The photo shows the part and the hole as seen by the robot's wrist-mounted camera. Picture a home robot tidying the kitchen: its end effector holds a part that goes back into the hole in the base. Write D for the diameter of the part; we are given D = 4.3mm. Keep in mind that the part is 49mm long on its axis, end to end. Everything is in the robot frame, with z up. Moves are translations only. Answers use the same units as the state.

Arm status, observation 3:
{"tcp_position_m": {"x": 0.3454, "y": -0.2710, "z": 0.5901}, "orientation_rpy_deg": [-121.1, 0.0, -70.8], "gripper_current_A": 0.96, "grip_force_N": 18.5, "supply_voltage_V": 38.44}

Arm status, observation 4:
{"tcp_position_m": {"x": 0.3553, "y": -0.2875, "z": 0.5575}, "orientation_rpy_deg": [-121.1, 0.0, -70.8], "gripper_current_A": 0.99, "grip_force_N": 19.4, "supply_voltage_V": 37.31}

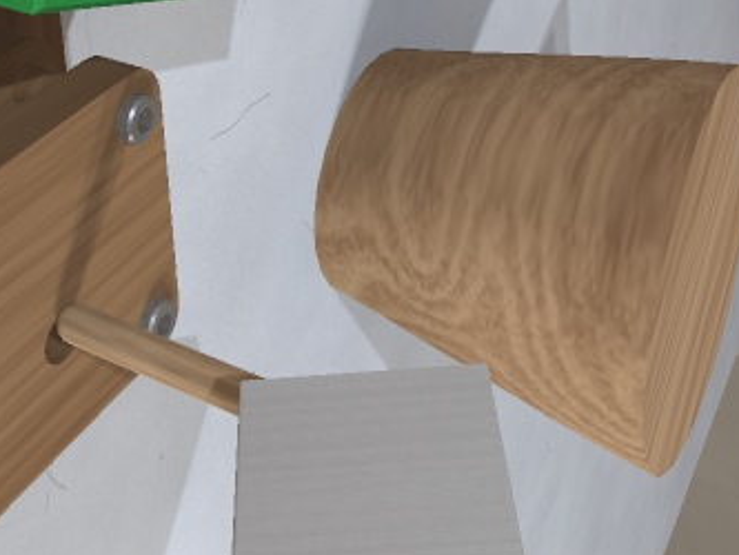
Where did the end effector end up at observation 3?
{"x": 0.3454, "y": -0.2710, "z": 0.5901}
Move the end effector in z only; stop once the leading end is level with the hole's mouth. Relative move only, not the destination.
{"x": 0.0000, "y": 0.0000, "z": -0.0002}
